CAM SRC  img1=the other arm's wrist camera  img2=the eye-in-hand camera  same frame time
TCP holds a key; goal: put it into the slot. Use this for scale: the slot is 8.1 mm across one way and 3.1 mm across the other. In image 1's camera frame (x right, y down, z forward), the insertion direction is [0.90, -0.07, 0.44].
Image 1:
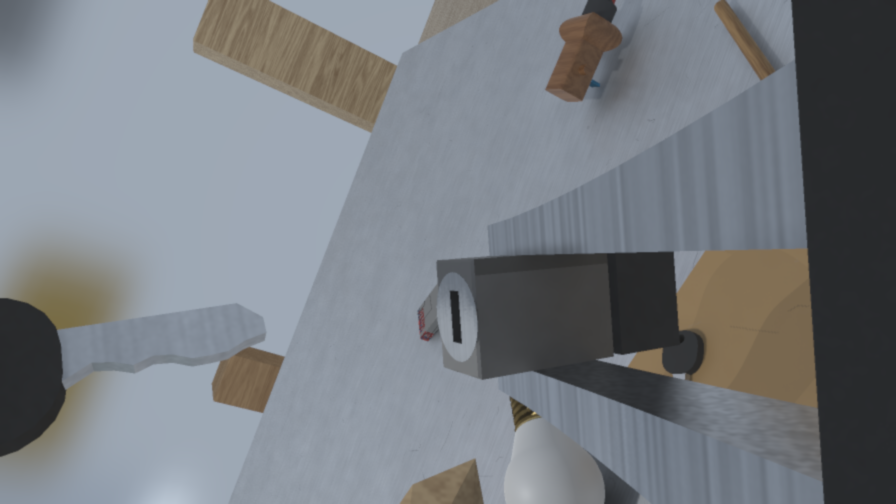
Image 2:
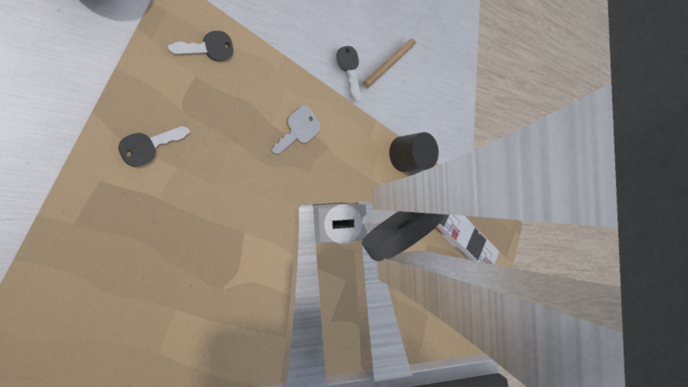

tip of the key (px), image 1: (263, 329)
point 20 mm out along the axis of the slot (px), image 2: (357, 228)
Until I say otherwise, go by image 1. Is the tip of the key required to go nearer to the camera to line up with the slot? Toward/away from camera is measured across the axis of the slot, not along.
yes
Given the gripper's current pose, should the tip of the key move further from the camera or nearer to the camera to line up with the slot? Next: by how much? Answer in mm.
nearer, 3 mm
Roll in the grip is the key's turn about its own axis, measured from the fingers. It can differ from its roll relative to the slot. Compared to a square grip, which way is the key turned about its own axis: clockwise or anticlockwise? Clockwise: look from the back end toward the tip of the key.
anticlockwise
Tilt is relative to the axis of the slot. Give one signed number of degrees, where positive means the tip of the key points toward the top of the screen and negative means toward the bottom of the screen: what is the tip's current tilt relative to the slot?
3
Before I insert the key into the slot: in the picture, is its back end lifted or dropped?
Dropped
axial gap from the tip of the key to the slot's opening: 28 mm
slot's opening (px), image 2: (343, 224)
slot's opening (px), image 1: (456, 316)
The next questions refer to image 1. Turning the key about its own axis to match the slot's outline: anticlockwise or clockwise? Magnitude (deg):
clockwise, 31 degrees
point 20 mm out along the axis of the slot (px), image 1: (329, 332)
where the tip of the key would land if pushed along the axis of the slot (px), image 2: (346, 214)
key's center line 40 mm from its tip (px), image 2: (410, 231)
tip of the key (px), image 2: (368, 219)
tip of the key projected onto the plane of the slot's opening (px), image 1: (446, 307)
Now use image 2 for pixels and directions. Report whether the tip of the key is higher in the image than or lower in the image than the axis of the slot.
higher
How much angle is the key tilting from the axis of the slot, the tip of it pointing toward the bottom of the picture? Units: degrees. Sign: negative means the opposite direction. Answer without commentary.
-1
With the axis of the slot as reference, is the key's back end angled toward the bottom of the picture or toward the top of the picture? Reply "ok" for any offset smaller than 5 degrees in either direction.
ok
